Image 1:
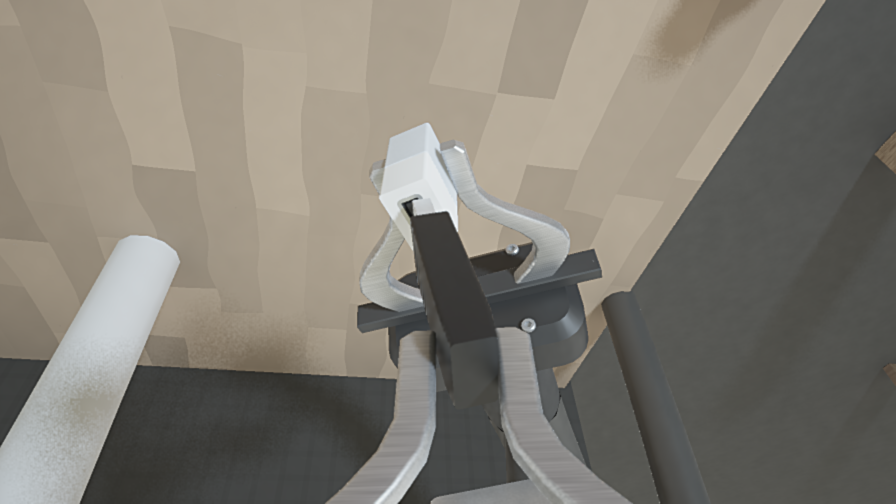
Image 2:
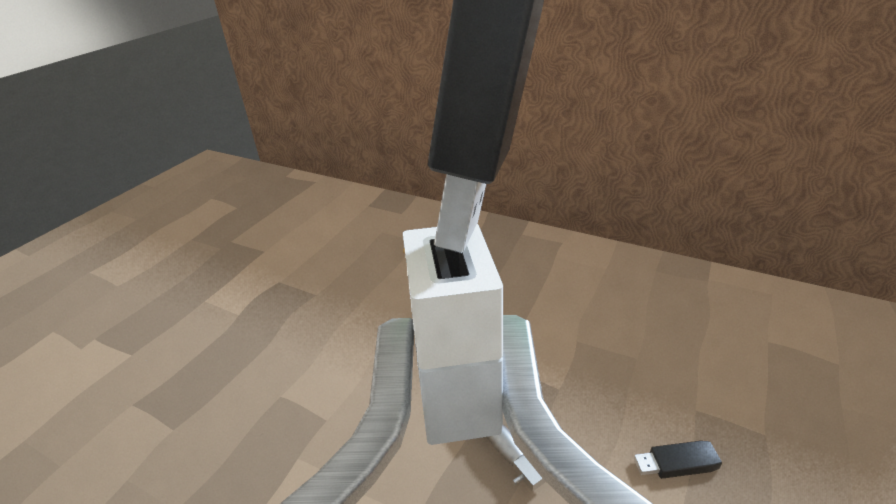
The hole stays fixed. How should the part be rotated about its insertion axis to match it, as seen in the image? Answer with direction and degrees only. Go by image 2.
counterclockwise 21 degrees

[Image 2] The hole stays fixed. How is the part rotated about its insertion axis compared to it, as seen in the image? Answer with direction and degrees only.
clockwise 21 degrees

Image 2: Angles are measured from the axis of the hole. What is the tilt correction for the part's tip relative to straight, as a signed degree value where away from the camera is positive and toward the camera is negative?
+2°

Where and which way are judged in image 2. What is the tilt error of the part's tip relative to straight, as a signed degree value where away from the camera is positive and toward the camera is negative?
-2°

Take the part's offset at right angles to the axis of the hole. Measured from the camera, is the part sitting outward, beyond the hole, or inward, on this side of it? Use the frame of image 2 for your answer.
Outward

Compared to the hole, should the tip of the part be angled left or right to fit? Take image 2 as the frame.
Right.

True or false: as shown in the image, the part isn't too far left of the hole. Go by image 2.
True

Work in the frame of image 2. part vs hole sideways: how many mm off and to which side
1.5 mm, right

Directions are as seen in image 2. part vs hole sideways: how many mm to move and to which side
1.5 mm, left
